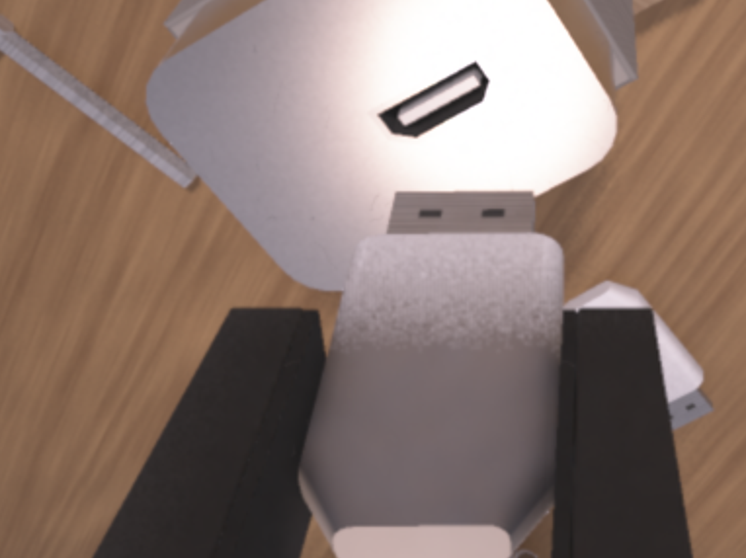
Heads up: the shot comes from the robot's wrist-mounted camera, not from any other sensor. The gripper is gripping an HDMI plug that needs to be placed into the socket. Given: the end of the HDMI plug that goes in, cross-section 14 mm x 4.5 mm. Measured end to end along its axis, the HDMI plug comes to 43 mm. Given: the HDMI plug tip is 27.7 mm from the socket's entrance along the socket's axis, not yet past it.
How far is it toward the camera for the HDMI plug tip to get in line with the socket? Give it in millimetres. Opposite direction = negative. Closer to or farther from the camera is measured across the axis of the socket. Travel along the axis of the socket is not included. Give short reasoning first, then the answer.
Tip at [466, 207], socket at [438, 103]
Gap along the axis ≈ 27.7 mm
Pushed straight in, it lands at [487, 88]
Its miss has a component of 26.1 px toward the camera
Scale that way ≈ 7.29 px/mm
Offset = 26.1 / 7.29 = 3.6 mm
Final answer: -3.6
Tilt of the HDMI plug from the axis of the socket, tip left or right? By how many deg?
left, 1°
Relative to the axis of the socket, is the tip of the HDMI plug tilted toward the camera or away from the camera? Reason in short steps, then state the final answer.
Tip at [466, 207]
30 mm back along its center line: [439, 417]
If it were straight, that would be at [432, 402]
The difference has a component of 14.1 px away from the camera
At about 9.22 px/mm, that's 14.1 / 9.22 = 1.5 mm
Its tail end leans asin(1.5 / 30) = 3° that way, so its tip points toward the camera
Final answer: toward
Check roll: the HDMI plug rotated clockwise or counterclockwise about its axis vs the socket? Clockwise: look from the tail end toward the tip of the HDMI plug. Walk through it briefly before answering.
Across its tip, its midline runs from [398, 208] to [534, 206]
Matched to the socket, that would run from [410, 235] to [524, 178]
So it's rolled about 30° clockwise
Final answer: clockwise
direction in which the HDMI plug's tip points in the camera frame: [-0.02, -0.60, 0.80]
